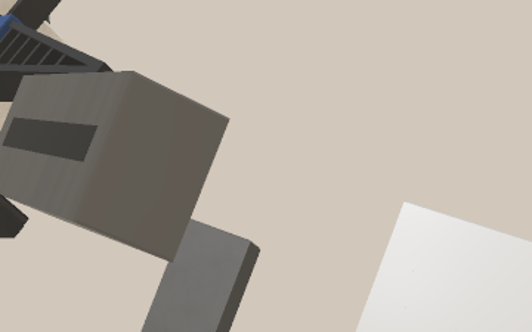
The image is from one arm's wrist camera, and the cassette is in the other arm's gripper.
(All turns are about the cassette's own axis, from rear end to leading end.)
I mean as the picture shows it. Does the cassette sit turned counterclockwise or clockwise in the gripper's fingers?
counterclockwise
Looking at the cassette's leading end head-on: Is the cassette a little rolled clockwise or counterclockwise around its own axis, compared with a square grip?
counterclockwise
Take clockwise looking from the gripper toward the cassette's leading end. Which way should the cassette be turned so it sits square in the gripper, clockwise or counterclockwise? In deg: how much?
counterclockwise, 17.4 deg
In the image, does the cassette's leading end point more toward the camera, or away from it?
toward
